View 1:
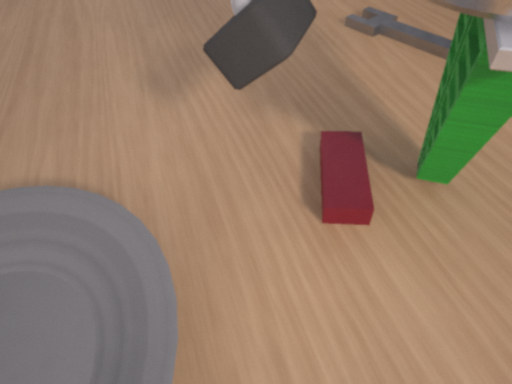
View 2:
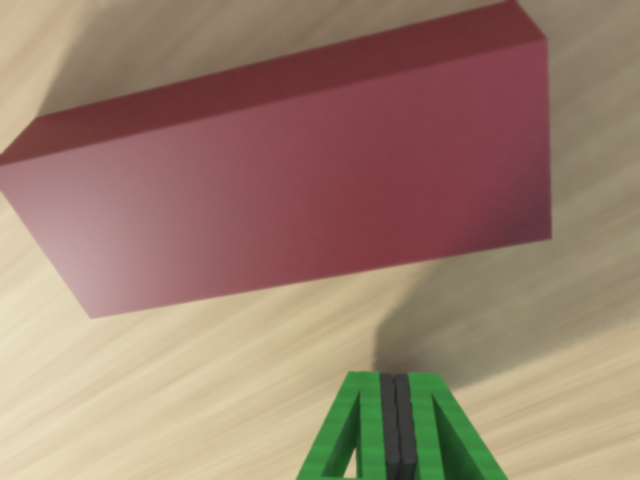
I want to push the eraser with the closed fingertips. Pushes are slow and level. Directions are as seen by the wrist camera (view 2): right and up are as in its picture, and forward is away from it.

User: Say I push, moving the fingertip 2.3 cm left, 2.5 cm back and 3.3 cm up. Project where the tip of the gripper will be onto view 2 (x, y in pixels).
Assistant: (226, 185)

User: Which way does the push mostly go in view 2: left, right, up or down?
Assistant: up

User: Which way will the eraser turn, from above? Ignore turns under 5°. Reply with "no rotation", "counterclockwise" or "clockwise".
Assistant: clockwise

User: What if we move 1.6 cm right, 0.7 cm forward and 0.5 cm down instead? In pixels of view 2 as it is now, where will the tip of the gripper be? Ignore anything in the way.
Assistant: (475, 421)
